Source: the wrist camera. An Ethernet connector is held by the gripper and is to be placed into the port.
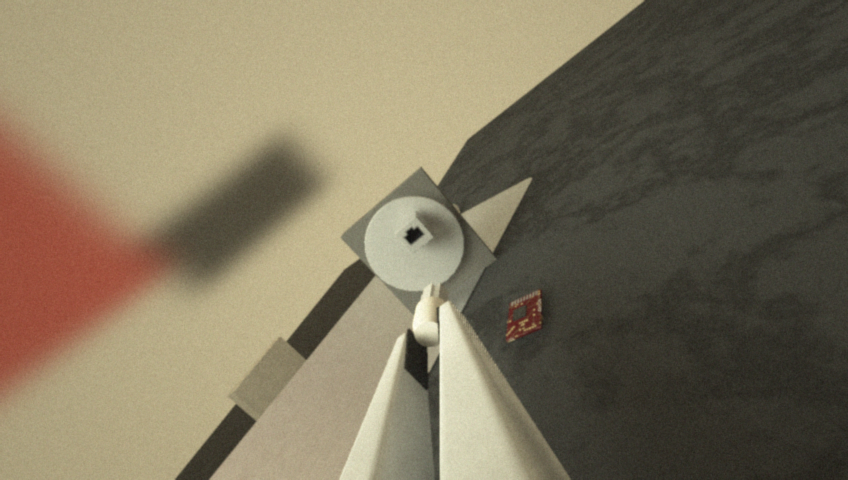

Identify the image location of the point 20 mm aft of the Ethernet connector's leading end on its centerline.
(432, 316)

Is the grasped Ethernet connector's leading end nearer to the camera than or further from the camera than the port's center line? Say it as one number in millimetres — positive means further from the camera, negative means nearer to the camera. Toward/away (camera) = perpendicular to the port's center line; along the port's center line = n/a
6

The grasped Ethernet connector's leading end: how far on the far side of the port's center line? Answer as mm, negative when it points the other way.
6

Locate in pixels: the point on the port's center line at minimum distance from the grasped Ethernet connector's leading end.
(410, 283)

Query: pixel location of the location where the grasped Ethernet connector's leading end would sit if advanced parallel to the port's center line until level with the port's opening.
(431, 243)

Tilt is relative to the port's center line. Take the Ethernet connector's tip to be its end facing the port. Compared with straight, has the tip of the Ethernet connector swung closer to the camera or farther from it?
closer

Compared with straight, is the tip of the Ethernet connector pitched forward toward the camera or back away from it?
The tip is pitched forward toward the camera.

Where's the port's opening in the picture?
(414, 235)

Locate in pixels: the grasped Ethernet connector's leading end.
(435, 293)

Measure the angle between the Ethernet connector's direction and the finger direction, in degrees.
8
